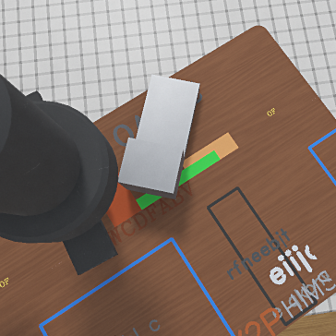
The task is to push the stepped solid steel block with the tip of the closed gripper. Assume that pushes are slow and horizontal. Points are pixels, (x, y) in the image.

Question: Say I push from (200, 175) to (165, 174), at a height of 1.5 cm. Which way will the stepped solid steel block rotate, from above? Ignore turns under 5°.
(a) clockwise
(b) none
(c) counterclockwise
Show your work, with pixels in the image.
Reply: In the image, it goes mostly left.
The center of mass is at (159, 148).
The push's line passes below the center of mass.
Pushing left, below the center of mass, turns it clockwise.
Answer: a
